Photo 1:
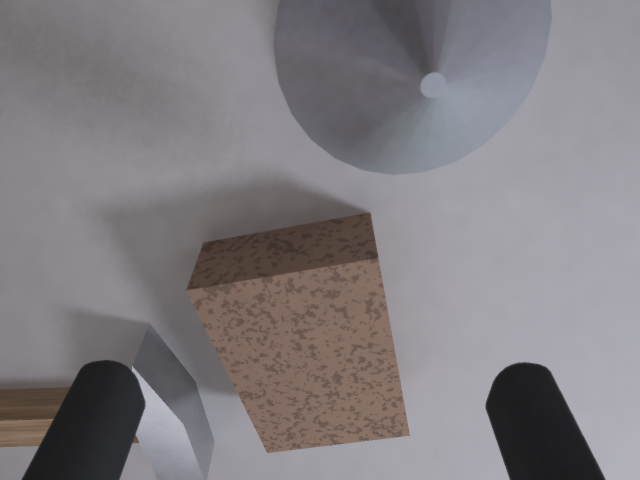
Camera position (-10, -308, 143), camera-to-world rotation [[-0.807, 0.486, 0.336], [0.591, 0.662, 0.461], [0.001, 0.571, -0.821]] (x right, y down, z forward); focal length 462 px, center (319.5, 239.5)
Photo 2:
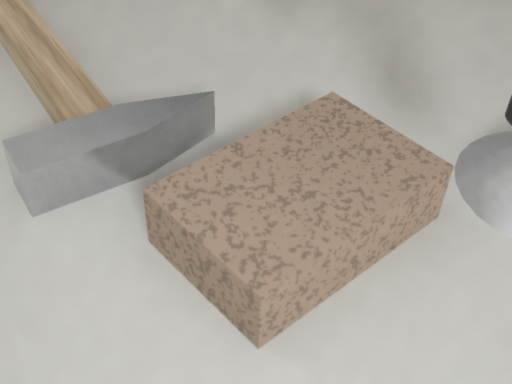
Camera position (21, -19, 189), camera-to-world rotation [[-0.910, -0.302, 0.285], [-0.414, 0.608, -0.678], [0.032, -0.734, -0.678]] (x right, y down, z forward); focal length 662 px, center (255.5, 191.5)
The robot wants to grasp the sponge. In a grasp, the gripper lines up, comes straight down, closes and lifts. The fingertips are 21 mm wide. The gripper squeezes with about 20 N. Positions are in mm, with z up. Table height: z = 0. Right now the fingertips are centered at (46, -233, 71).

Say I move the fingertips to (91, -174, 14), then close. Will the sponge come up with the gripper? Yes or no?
Yes

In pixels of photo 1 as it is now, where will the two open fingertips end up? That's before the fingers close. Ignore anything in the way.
(218, 385) and (410, 386)

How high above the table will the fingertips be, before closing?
14 mm

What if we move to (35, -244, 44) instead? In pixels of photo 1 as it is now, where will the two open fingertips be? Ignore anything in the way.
(173, 267) and (480, 269)

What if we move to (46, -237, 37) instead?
(169, 284) and (448, 286)
